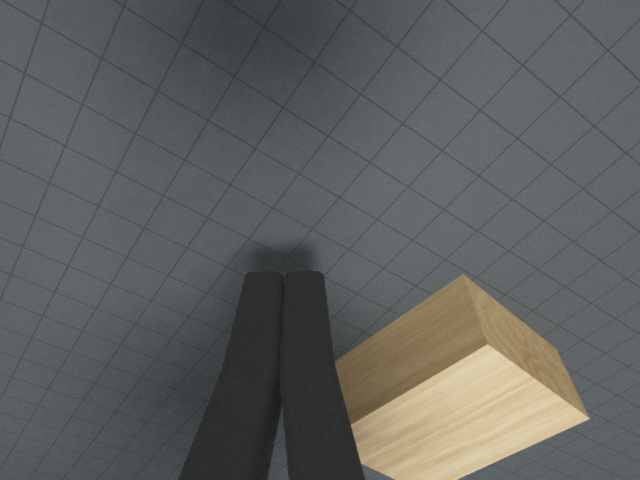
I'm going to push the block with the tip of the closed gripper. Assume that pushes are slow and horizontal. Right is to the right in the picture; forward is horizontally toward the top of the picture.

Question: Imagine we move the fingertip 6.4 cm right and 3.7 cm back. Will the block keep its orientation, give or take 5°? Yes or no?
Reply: No

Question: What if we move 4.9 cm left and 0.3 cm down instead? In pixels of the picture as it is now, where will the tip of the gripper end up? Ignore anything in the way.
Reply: (99, 289)

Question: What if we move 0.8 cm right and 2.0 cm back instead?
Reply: (317, 345)

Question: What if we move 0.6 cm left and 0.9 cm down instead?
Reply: (265, 273)

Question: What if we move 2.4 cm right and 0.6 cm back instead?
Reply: (376, 312)
